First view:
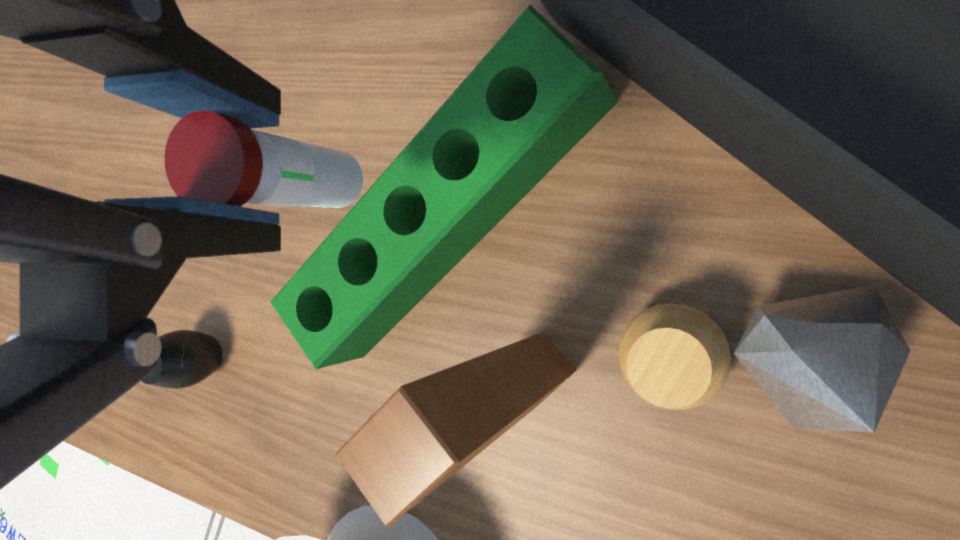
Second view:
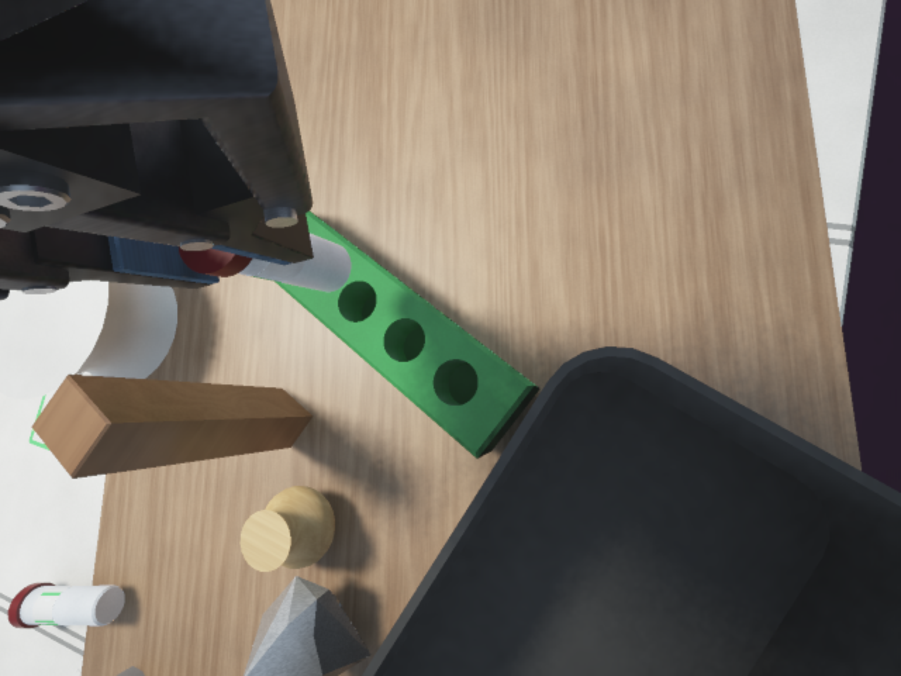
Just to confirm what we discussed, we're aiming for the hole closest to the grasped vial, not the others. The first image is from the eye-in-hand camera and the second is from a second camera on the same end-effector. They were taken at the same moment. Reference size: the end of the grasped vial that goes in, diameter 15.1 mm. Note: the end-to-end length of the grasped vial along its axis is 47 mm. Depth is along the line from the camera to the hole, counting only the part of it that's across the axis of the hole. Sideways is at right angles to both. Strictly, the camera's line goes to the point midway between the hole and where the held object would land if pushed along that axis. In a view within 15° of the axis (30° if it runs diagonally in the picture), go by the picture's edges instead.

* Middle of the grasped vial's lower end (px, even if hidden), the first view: (339, 179)
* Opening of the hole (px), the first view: (404, 210)
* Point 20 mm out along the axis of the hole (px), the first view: (367, 203)
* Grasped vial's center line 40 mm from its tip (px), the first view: (229, 164)
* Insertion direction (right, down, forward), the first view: [0.39, 0.00, 0.92]
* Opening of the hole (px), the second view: (357, 301)
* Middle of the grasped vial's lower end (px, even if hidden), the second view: (331, 268)
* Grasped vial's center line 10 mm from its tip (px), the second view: (311, 262)
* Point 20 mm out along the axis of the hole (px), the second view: (329, 287)
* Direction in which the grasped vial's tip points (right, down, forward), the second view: [0.33, 0.04, 0.94]
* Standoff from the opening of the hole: 28.1 mm
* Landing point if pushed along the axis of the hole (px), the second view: (369, 290)
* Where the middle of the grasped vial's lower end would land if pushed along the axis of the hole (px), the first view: (395, 193)

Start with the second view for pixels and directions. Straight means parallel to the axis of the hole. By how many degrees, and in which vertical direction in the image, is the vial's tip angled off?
8° up

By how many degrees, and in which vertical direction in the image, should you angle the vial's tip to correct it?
8° down

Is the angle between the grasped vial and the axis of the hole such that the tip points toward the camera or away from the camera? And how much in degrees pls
0 degrees

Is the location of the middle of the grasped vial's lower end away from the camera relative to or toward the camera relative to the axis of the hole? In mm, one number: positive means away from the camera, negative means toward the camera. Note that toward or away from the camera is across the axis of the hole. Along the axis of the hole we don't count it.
-2.4
